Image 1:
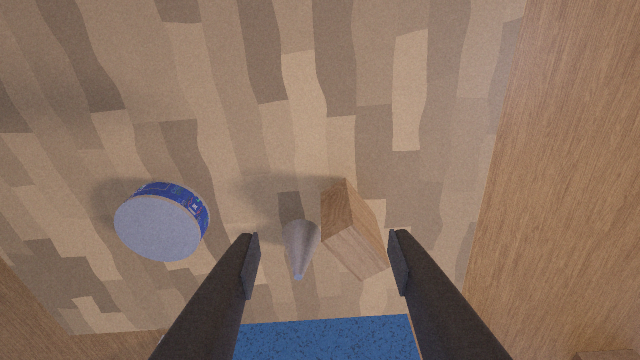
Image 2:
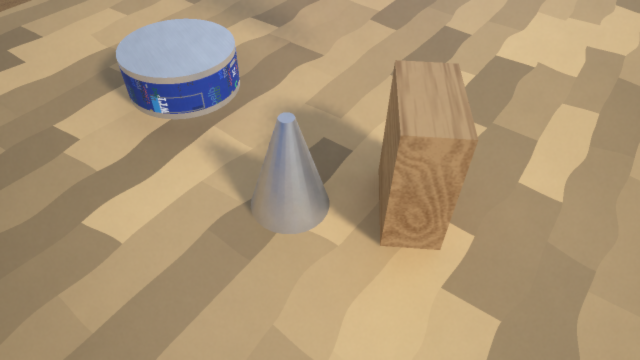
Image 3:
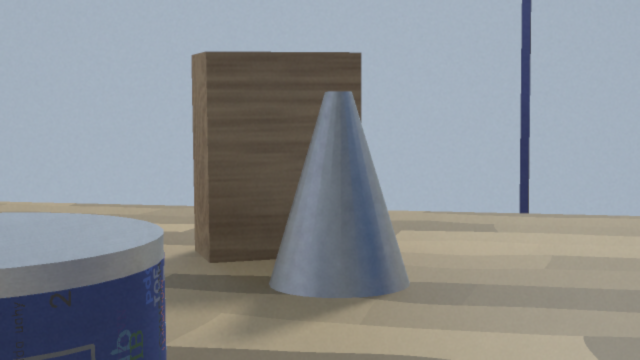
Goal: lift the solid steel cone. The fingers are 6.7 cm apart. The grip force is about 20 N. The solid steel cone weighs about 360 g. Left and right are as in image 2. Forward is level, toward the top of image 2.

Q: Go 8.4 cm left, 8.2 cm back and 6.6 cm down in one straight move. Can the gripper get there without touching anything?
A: Yes.
